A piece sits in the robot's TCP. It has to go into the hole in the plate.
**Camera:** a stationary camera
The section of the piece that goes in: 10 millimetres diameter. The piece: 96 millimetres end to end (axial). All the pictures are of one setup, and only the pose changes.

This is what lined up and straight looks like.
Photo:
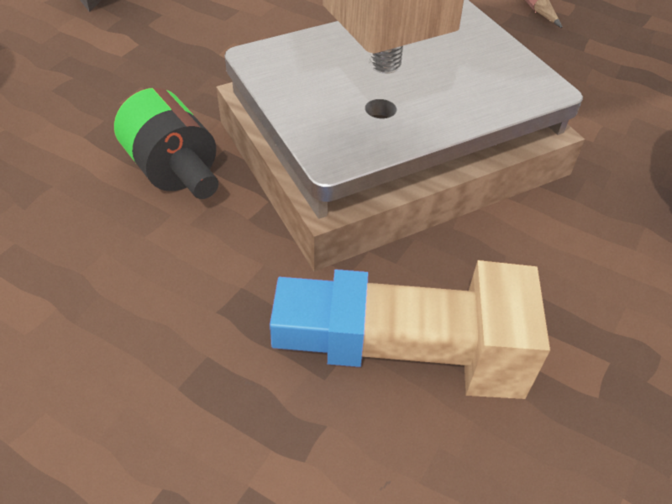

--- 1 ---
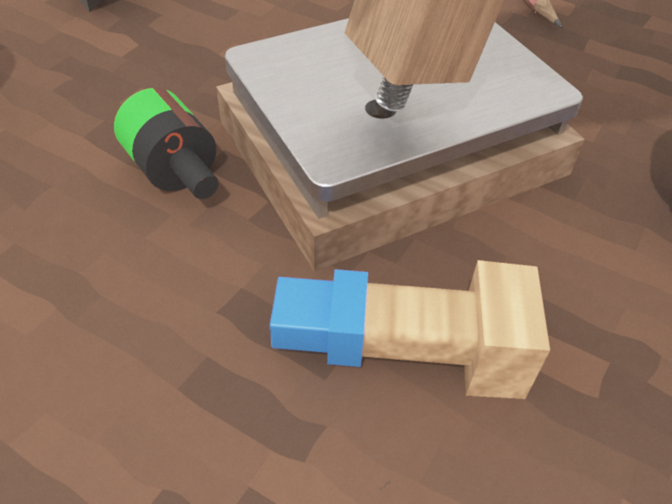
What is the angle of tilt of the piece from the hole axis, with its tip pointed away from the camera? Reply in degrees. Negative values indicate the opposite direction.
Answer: -7.7
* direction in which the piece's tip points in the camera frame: [-0.26, 0.70, 0.66]

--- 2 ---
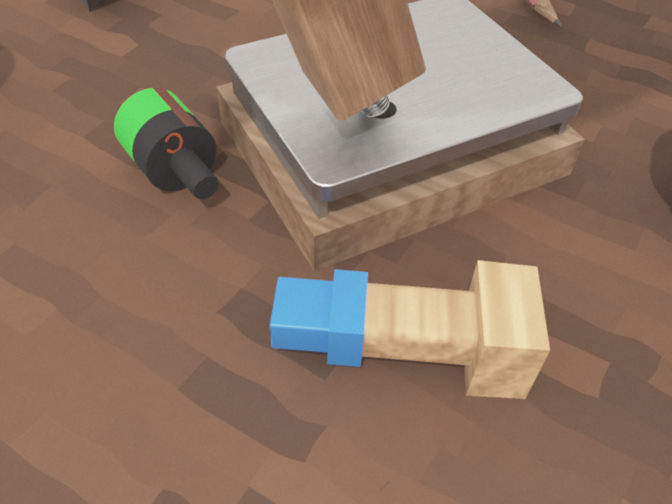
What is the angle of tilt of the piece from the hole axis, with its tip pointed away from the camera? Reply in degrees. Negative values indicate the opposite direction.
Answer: 10.9
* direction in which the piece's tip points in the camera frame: [0.29, 0.50, 0.82]

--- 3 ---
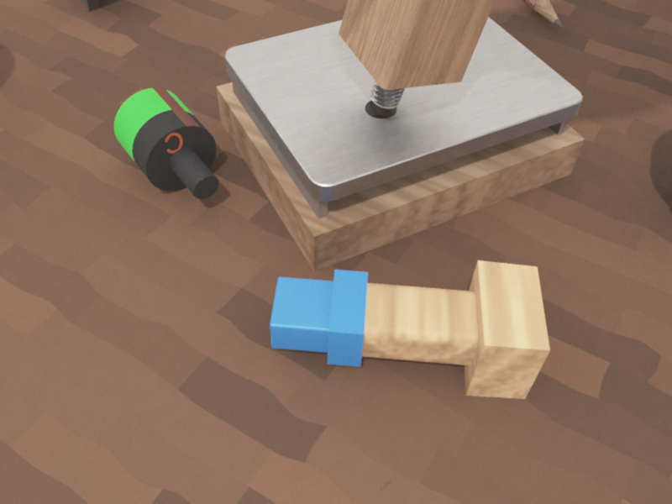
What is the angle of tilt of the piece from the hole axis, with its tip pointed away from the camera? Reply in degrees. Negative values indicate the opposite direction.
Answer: -2.6
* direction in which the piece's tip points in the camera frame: [-0.24, 0.65, 0.72]

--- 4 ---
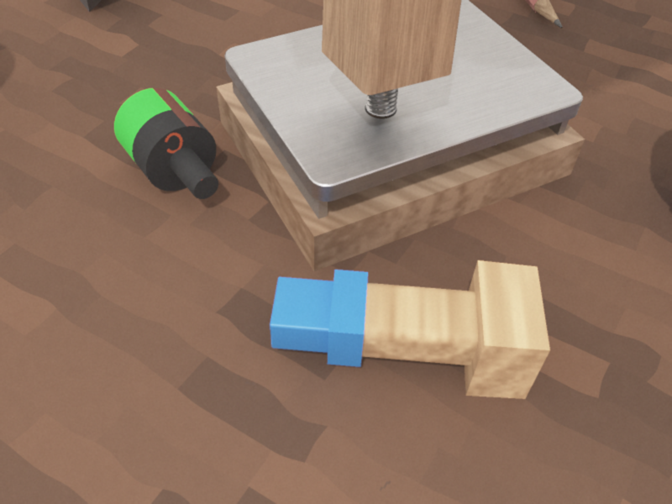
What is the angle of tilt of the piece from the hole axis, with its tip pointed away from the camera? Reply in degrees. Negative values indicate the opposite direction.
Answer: -4.9
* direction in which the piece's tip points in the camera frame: [-0.03, 0.71, 0.70]

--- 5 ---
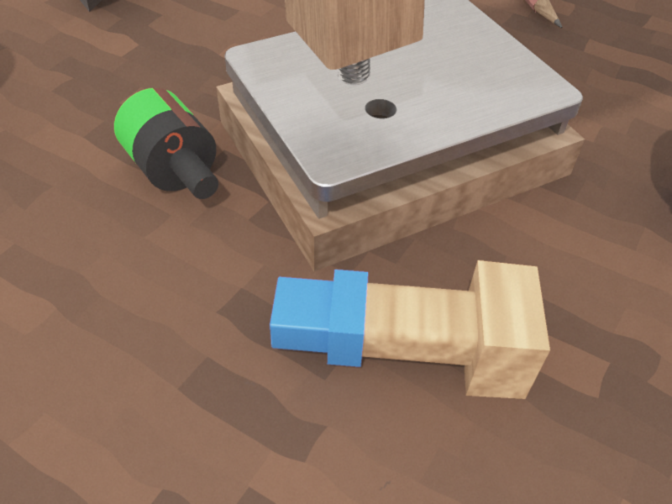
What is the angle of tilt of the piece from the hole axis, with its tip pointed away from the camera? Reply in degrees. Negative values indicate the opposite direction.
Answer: 2.1
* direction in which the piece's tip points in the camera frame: [0.04, 0.62, 0.78]

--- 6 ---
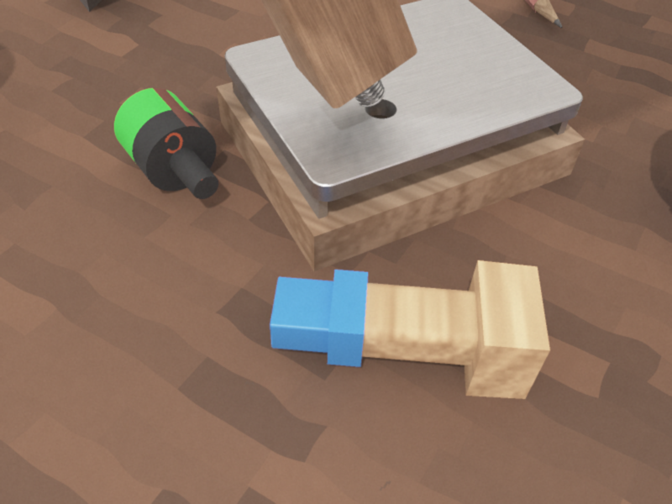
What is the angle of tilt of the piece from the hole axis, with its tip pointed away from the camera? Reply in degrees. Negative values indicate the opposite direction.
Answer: 9.0
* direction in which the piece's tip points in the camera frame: [0.36, 0.52, 0.78]

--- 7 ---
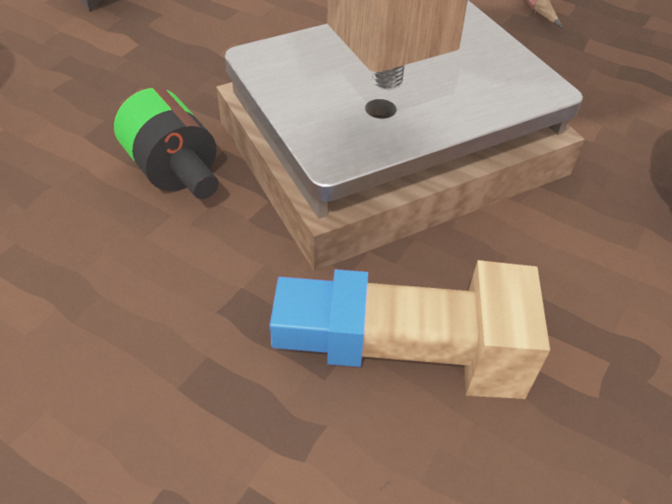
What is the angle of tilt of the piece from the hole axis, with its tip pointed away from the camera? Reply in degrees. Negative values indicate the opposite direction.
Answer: 0.1
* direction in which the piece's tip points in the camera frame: [-0.03, 0.65, 0.76]
